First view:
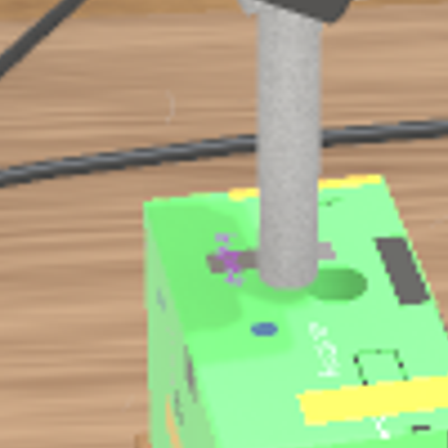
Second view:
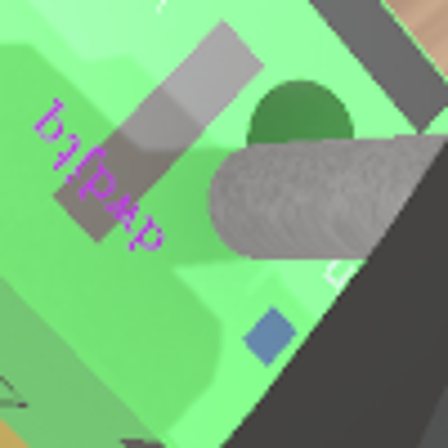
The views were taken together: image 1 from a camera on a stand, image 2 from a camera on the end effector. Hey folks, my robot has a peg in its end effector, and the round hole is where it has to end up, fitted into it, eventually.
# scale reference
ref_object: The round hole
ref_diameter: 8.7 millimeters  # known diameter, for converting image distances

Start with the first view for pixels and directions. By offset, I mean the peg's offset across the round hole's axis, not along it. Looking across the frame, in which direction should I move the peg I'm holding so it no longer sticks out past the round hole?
To the right.

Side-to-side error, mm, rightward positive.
-6.5 mm

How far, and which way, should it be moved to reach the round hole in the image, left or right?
6.5 mm right

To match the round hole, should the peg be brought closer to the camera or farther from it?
Farther

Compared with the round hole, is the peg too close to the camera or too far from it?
Too close

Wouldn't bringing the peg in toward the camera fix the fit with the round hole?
No
